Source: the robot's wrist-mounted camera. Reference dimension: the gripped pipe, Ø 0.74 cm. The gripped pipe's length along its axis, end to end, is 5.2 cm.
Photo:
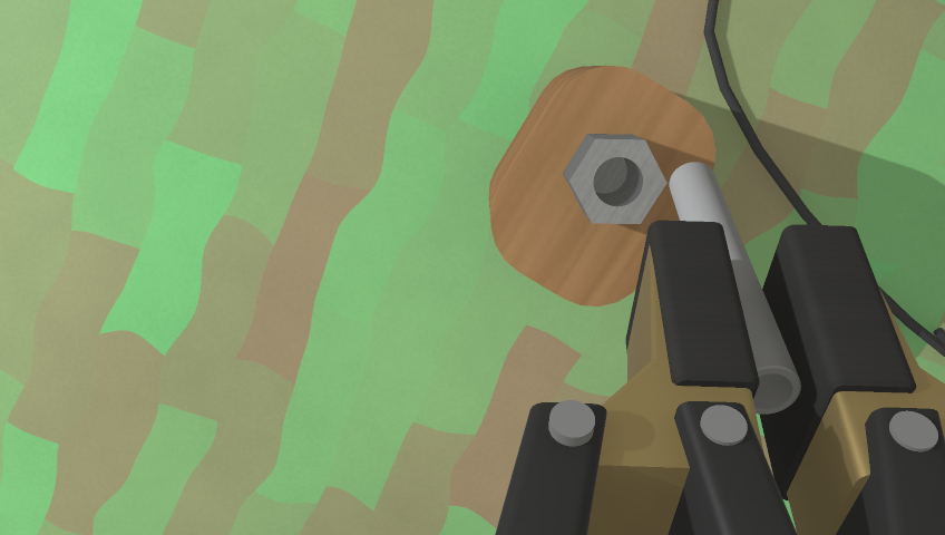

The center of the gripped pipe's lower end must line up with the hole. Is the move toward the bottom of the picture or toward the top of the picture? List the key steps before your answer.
Tip at [692, 182], hole at [618, 182]
Gap along the axis ≈ 8.0 mm
Pushed straight in, it lands at [681, 176]
Its miss has a component of 5.0 px toward the top of the picture
Scale that way ≈ 5.84 px/mm
Offset = 5.0 / 5.84 = 0.9 mm
Answer: Down

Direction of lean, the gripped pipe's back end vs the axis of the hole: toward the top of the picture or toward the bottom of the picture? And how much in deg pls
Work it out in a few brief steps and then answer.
Tip at [692, 182]
50 mm back along its center line: [765, 382]
If it were straight, that would be at [794, 235]
The difference has a component of 154.6 px toward the bottom of the picture
At about 8.54 px/mm, that's 154.6 / 8.54 = 18.1 mm
Its back end leans asin(18.1 / 50) = 21° that way, so its tip points toward the top of the picture
Answer: 21° down
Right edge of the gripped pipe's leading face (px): [715, 182]
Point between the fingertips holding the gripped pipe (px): [733, 287]
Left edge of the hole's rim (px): [593, 181]
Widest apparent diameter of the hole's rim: 50 px
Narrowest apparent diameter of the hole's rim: 48 px
